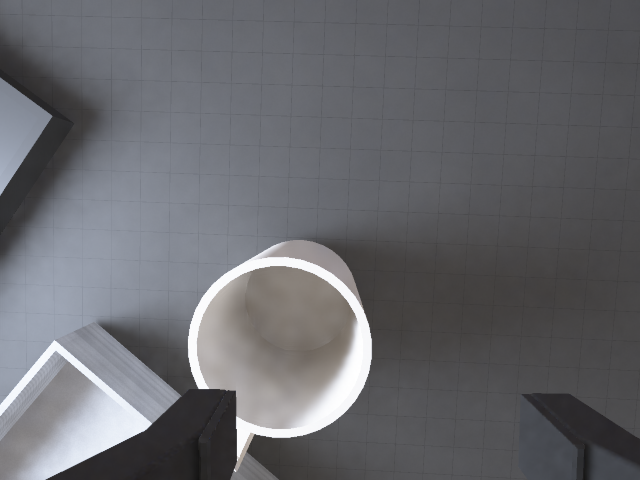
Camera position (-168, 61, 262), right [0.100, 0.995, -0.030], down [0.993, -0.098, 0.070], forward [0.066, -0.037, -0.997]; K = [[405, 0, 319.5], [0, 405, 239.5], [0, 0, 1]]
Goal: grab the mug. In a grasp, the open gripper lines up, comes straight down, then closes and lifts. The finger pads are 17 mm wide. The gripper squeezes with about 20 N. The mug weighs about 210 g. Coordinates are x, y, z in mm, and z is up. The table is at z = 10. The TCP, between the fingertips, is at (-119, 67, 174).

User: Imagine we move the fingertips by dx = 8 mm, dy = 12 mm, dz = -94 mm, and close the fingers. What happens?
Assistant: It's held firmly, and lifts cleanly.

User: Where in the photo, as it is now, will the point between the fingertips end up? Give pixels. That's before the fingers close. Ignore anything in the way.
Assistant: (381, 332)

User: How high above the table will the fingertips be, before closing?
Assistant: 70 mm
